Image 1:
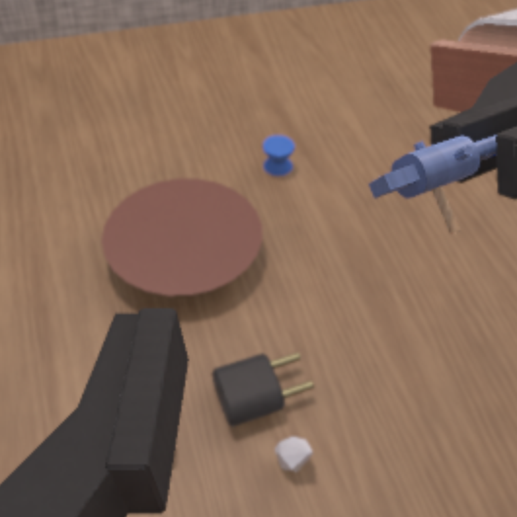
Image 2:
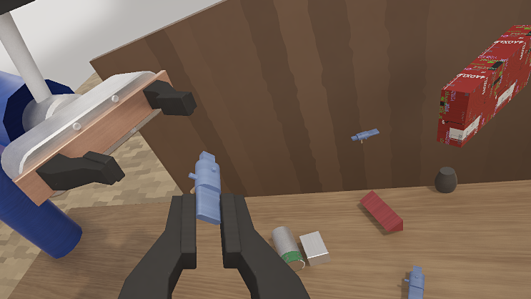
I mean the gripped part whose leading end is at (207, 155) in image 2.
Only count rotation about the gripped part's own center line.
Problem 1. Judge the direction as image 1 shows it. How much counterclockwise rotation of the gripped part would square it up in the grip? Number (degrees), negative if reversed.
-30.8
